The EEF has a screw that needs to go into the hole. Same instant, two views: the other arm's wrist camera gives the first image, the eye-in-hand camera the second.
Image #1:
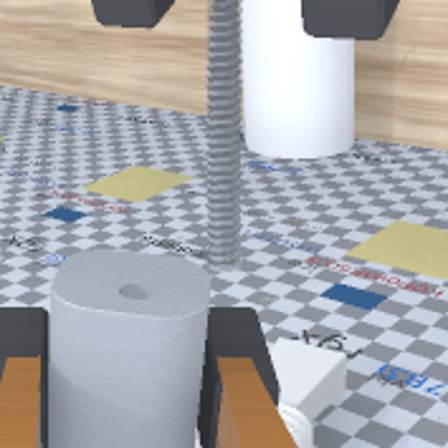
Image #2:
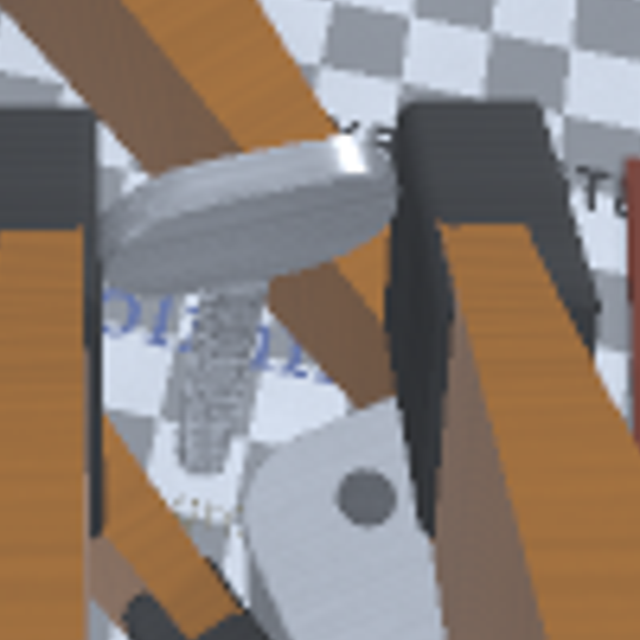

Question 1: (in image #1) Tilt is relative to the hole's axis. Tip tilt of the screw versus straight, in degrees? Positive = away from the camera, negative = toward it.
-3°
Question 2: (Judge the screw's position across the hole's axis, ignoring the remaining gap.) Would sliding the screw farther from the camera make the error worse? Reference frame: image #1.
No
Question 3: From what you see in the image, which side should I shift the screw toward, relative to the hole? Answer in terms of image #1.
The left
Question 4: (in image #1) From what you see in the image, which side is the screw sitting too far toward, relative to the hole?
The right
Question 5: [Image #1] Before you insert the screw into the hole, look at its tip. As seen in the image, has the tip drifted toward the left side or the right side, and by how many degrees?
The right side, 5 degrees
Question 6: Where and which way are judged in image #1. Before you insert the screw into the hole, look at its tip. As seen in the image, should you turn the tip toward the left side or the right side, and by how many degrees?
The left side, 5 degrees
